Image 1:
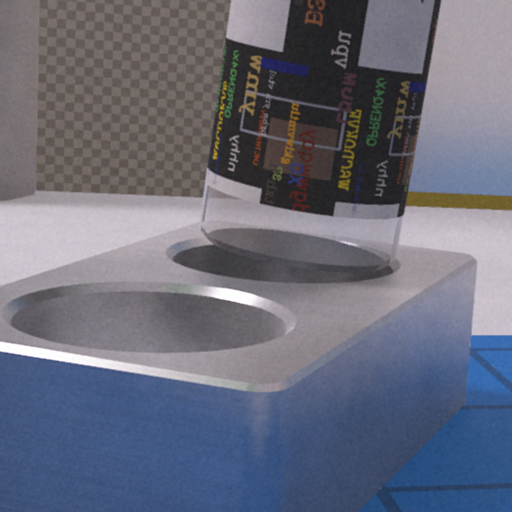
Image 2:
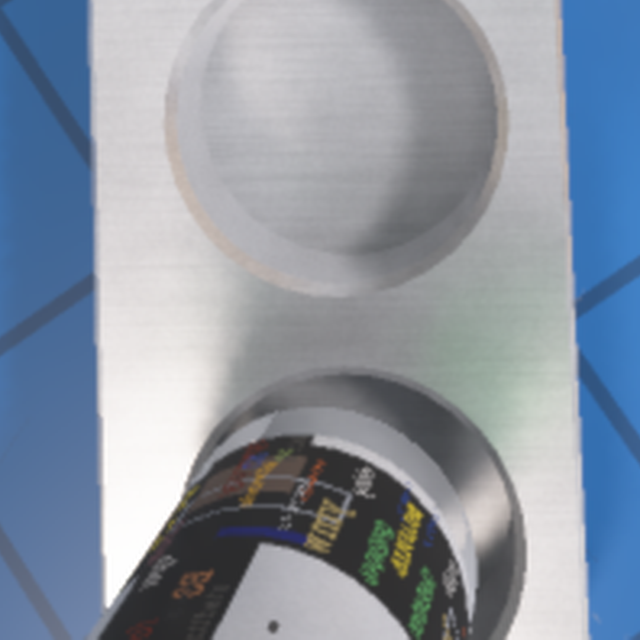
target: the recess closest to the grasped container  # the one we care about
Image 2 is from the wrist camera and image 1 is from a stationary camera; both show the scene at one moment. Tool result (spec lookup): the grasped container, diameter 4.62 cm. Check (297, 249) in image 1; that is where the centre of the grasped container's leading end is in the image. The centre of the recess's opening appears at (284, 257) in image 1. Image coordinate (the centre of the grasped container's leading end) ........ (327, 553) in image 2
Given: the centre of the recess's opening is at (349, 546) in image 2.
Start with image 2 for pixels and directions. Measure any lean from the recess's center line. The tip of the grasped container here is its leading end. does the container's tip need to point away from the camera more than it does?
yes

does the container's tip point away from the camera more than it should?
no

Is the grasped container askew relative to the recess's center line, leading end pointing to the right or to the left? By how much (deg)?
4.4° right

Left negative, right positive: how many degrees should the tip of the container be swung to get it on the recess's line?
-4.4°

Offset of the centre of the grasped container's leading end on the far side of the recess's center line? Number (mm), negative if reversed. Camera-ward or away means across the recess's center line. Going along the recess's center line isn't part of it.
0.8
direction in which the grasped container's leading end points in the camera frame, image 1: [-0.18, 0.96, 0.21]
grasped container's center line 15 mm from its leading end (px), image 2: (307, 604)
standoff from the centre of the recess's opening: 2.2 mm
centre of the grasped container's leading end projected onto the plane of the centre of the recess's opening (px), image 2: (329, 546)
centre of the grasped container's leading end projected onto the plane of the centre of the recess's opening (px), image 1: (296, 258)
